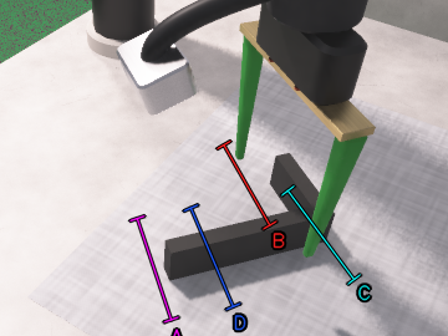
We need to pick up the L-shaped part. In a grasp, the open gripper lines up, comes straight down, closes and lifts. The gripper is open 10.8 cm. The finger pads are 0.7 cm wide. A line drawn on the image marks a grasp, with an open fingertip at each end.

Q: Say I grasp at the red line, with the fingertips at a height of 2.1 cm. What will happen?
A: A finger hits the L-shaped part on the way in.
